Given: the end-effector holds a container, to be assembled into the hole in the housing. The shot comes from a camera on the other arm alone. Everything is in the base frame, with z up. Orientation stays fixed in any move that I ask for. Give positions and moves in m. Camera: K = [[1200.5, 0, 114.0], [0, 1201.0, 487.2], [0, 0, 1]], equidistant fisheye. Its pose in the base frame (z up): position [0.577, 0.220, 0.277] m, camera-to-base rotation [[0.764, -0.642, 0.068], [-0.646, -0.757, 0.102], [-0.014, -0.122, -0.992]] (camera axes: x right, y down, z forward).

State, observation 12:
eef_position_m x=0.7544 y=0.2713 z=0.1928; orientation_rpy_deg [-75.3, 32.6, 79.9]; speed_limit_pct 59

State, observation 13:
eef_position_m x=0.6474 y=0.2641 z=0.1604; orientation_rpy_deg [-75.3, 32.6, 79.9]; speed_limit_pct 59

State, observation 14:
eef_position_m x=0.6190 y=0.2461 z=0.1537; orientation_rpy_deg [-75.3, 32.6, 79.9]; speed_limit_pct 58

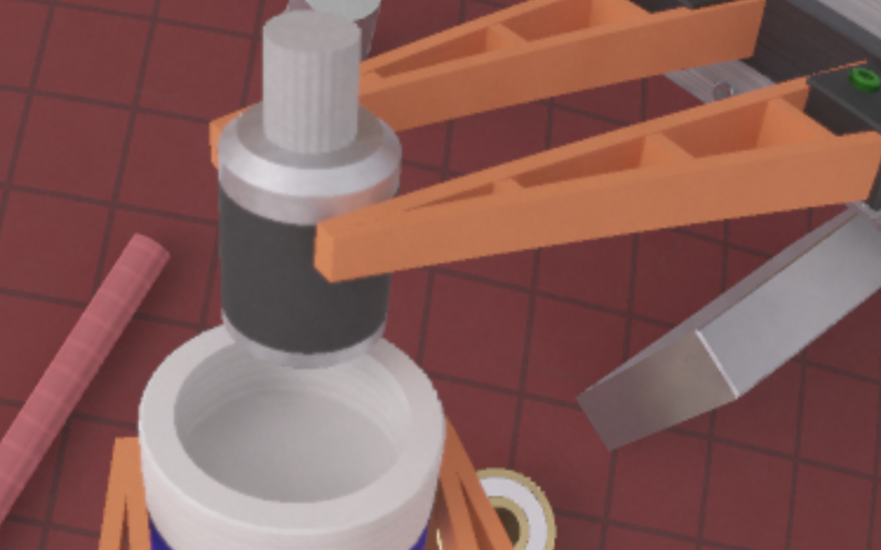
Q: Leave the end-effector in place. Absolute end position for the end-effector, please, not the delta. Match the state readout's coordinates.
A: x=0.6190 y=0.2461 z=0.1537
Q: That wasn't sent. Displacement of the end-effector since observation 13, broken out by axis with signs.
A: x=-0.0284 y=-0.0180 z=-0.0067
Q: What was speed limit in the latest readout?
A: 58%
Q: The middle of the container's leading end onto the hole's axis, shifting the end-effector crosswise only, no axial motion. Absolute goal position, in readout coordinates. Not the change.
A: x=0.6106 y=0.2400 z=0.1604
